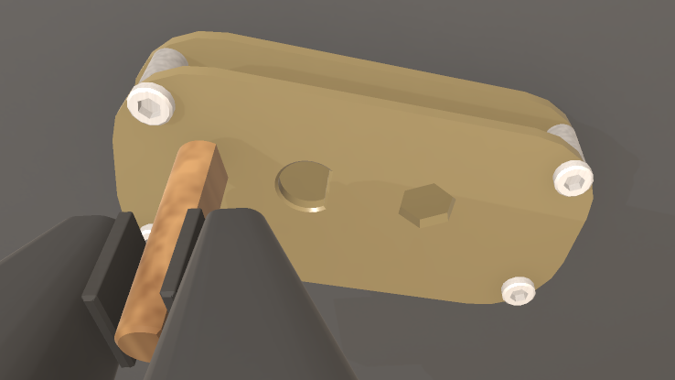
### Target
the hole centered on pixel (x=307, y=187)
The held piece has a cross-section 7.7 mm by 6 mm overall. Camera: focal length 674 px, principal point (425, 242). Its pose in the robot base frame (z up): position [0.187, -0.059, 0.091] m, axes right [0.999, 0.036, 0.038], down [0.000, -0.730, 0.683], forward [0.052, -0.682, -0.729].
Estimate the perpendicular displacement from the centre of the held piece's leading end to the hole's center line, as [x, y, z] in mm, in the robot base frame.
[13.0, -6.7, 0.0]
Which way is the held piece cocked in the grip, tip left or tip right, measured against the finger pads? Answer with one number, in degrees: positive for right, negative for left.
3
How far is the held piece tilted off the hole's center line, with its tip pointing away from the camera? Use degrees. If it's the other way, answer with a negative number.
-8
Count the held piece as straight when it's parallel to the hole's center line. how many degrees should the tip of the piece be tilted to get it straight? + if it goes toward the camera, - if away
-8°
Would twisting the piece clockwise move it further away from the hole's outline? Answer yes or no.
No
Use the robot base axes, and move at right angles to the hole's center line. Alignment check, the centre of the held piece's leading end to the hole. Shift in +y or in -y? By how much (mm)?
6.7 mm -y
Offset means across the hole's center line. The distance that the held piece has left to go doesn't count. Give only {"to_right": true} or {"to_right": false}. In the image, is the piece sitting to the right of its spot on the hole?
{"to_right": false}
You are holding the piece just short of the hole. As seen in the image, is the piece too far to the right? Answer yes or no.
No
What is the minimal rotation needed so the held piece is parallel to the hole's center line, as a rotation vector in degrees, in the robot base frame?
[-8, 2, 0]
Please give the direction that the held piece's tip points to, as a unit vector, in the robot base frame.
[0.04, 0.14, -0.99]
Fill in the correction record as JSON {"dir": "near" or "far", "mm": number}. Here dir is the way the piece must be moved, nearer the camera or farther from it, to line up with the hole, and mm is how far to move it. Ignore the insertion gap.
{"dir": "far", "mm": 2.5}
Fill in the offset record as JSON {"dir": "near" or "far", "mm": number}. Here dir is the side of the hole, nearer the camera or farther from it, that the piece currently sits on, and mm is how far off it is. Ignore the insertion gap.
{"dir": "near", "mm": 2.5}
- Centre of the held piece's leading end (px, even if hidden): (207, 158)
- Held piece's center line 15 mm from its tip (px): (181, 243)
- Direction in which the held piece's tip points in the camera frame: [0.01, -0.78, 0.63]
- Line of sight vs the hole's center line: 39 degrees
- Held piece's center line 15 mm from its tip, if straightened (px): (182, 232)
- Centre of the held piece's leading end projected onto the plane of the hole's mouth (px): (210, 149)
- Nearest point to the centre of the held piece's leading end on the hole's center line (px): (306, 197)
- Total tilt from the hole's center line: 8 degrees
